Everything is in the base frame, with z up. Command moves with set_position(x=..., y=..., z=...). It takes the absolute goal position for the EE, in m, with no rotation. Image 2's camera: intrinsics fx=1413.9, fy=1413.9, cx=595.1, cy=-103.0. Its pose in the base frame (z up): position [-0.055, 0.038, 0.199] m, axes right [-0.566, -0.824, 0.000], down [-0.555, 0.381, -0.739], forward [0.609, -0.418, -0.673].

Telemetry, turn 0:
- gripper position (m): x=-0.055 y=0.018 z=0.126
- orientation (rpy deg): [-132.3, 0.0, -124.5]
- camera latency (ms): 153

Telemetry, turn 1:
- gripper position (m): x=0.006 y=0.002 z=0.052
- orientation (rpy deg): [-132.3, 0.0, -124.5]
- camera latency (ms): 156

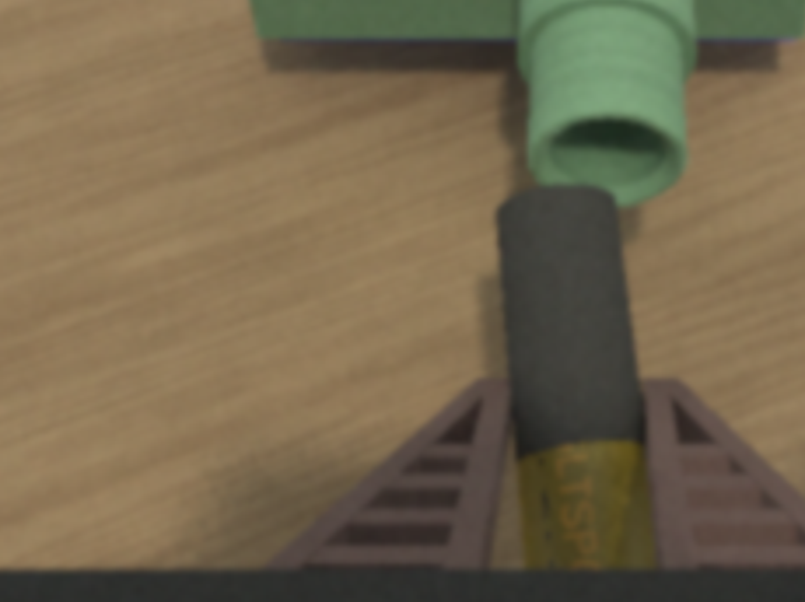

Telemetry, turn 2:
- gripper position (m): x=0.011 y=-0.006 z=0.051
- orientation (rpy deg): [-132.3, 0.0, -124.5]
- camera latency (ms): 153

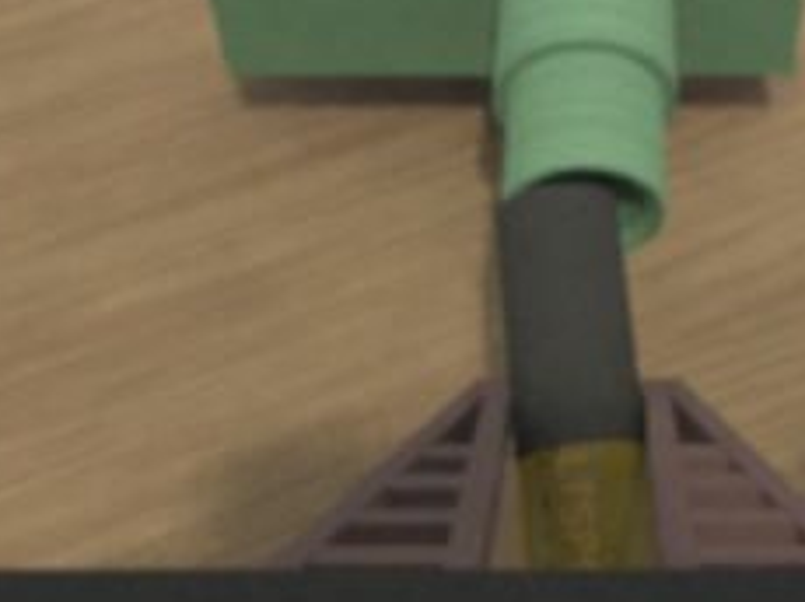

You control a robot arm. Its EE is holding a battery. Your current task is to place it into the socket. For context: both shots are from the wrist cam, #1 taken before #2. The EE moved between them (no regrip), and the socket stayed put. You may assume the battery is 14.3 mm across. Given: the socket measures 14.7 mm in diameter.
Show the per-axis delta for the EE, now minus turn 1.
x=0.005 y=-0.008 z=-0.001
